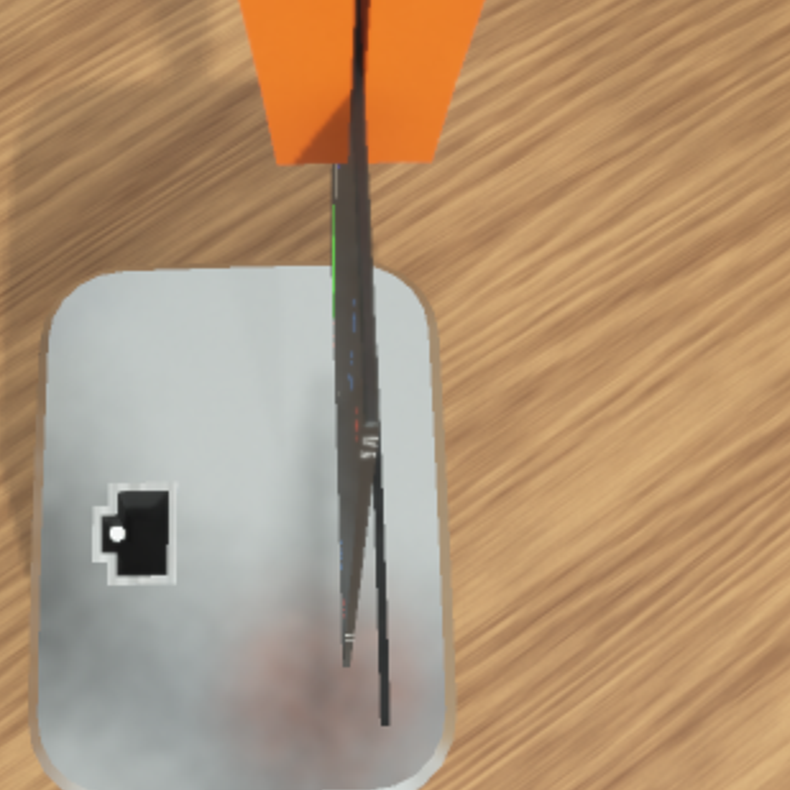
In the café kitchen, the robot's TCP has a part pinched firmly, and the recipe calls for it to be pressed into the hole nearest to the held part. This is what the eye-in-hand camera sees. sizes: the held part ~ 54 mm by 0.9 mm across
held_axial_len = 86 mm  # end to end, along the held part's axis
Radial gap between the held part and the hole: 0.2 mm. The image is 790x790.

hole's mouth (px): (379, 528)
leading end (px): (340, 449)
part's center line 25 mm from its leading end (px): (343, 374)
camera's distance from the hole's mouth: 19.0 cm
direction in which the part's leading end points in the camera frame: [0.03, 0.23, 0.97]
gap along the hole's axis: 21.5 mm
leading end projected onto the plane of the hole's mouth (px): (338, 498)
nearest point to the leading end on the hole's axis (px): (386, 481)
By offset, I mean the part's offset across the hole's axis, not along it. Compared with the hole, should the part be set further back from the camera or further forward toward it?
Further forward
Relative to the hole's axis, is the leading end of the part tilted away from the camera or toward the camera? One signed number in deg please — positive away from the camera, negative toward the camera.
0
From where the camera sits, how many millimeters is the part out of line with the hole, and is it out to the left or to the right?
6.0 mm, to the left
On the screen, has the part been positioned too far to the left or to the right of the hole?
It has been positioned too far to the left.
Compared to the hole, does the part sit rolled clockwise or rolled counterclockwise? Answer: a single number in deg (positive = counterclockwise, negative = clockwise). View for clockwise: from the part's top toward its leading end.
0
